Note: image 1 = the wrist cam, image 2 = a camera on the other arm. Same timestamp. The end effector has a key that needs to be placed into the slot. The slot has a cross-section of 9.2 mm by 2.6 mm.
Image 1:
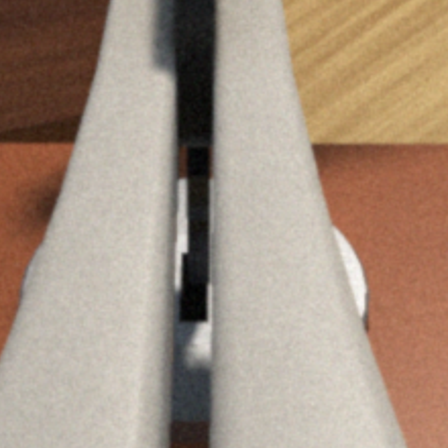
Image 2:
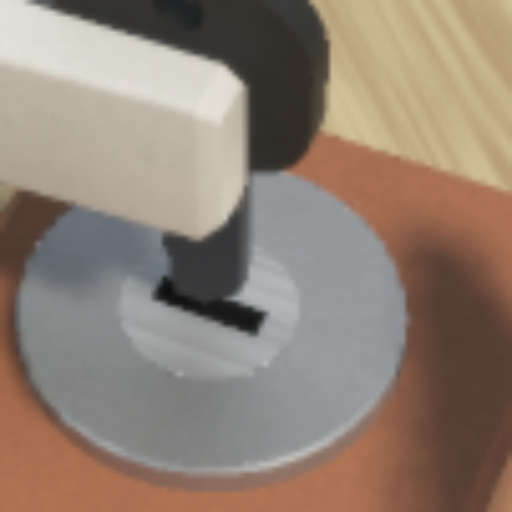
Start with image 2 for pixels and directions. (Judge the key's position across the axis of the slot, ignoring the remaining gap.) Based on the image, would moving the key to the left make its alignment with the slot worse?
Yes

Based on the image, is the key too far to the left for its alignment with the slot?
Yes

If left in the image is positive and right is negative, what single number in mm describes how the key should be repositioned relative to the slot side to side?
-1.1 mm
